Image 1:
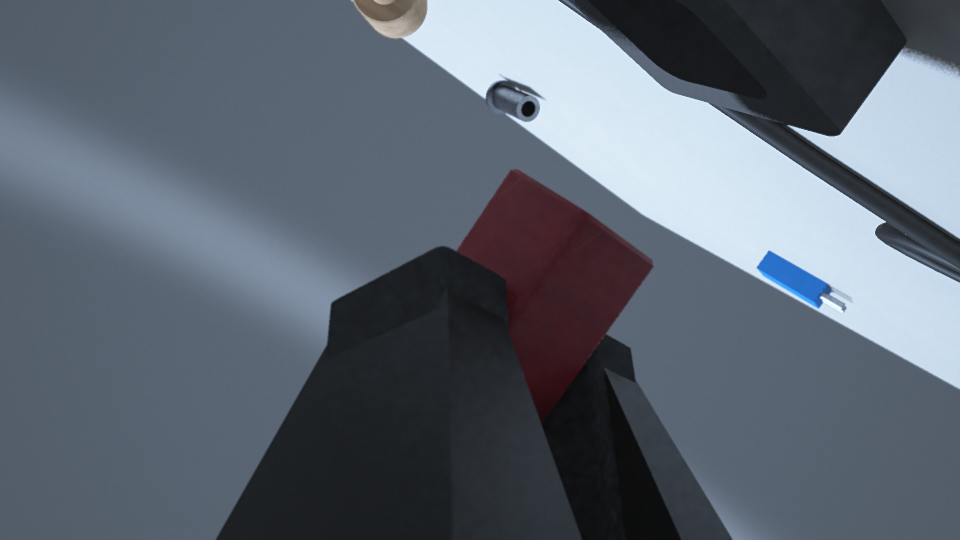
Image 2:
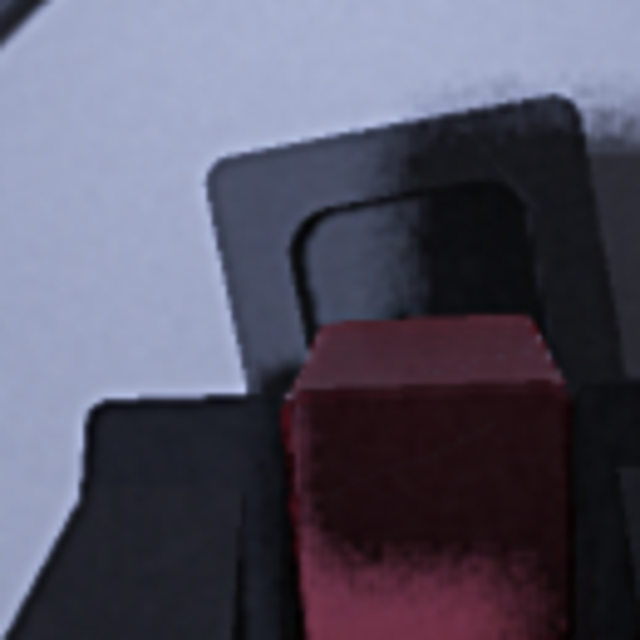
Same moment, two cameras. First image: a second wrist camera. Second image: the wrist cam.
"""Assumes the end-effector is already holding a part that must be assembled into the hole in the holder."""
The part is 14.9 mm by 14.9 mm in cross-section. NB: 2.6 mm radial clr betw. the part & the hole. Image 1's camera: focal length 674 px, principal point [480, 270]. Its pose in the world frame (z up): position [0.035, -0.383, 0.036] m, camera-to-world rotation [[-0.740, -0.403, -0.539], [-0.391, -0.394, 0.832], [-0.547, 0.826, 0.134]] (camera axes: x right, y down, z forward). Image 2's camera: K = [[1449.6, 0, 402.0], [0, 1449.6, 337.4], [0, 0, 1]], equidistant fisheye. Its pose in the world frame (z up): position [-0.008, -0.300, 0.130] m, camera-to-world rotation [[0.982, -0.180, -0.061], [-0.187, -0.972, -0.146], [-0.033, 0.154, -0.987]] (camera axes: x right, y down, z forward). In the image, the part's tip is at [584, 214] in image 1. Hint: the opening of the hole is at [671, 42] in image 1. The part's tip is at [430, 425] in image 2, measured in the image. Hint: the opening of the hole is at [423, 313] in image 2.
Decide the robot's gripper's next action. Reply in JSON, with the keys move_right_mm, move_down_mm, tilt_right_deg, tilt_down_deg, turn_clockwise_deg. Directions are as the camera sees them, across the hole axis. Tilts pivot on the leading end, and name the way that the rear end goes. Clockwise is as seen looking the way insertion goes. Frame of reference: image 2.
{"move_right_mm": -0.9, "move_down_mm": -4.6, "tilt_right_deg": -1, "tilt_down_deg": 0, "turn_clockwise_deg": -8}
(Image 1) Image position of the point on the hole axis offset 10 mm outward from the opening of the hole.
[622, 115]
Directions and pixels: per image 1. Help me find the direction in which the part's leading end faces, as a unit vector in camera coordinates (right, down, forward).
[0.56, -0.82, -0.12]
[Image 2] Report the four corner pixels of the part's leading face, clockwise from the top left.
[323, 328], [529, 320], [534, 518], [334, 526]
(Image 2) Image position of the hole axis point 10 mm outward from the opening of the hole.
[420, 331]
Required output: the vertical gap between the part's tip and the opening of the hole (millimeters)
22
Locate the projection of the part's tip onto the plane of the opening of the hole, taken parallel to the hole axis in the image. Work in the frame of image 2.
[433, 368]
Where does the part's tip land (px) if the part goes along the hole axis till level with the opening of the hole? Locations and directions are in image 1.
[697, 46]
